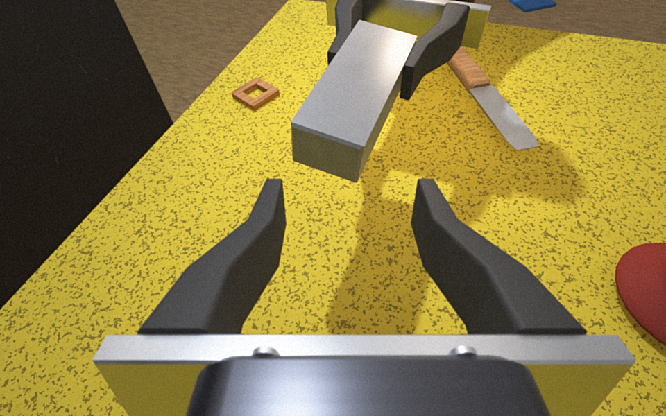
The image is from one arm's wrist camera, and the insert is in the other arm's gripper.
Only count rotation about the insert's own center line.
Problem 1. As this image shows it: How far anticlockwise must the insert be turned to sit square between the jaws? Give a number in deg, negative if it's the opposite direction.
7
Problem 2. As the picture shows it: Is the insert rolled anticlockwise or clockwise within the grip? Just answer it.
Clockwise
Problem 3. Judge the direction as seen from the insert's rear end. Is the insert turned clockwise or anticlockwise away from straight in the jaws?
Anticlockwise
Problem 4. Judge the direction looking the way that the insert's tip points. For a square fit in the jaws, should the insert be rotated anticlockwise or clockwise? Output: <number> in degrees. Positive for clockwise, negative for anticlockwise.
7
